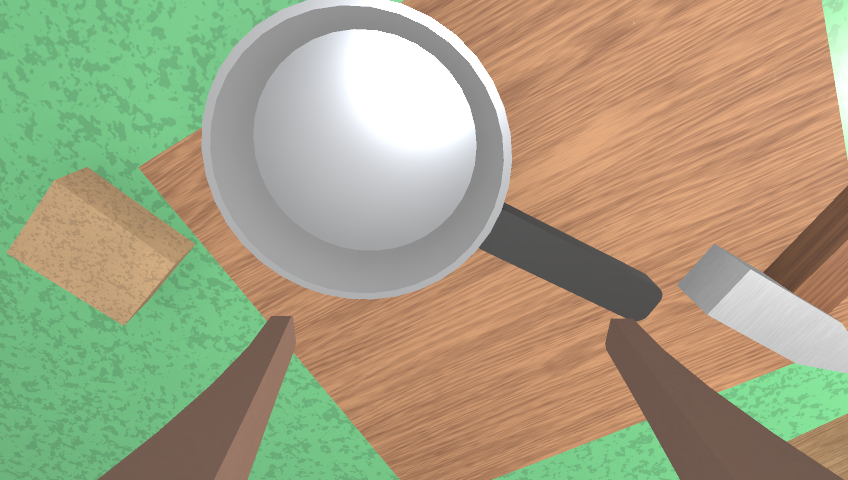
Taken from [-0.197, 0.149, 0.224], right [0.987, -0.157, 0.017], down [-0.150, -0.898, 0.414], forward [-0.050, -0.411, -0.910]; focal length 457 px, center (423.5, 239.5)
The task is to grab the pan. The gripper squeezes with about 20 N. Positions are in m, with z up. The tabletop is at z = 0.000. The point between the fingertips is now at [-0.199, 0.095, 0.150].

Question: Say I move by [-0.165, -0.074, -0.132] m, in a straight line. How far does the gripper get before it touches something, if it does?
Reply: All the way

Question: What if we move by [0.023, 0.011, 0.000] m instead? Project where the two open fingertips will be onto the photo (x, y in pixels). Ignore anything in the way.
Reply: [399, 264] and [732, 268]

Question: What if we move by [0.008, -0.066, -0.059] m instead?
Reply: [402, 378] and [567, 378]
